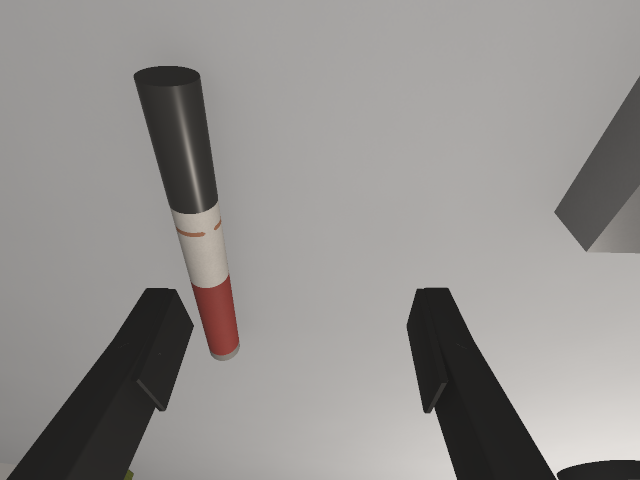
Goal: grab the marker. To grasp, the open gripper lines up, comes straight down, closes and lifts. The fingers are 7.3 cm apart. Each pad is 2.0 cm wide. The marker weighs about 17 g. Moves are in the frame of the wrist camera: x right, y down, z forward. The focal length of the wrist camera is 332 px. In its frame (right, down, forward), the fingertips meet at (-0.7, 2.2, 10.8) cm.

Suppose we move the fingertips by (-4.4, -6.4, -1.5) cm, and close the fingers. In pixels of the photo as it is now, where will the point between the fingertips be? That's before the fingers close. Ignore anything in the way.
(135, 91)

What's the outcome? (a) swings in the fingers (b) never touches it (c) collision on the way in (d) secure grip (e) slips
d
